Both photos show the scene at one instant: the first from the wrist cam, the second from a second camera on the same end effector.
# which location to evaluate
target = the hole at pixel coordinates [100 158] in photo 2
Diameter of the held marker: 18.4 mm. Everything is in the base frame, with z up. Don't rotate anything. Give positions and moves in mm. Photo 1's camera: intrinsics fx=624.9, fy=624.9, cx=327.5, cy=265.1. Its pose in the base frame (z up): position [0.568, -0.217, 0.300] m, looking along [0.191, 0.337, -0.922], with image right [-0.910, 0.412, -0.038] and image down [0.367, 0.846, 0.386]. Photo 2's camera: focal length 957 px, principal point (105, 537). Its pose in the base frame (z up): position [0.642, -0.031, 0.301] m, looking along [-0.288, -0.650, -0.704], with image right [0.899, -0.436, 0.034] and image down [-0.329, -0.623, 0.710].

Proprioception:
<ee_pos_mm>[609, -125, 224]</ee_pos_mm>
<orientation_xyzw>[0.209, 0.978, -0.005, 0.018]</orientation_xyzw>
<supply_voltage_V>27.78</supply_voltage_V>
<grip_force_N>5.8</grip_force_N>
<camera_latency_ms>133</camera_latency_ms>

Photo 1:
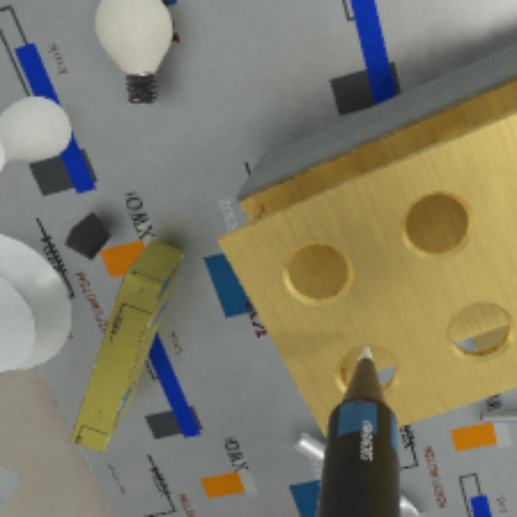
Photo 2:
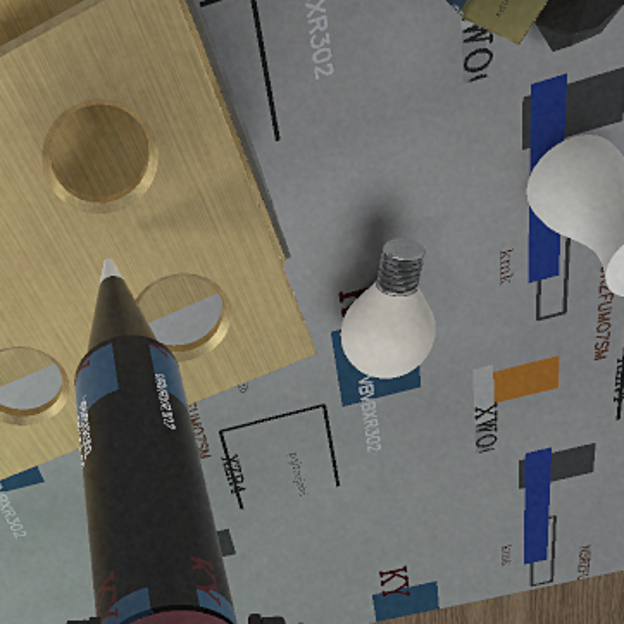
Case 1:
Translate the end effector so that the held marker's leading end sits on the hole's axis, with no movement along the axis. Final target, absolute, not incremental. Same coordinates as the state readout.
[615, -110, 224]
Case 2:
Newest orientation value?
[0.209, 0.978, -0.005, 0.018]
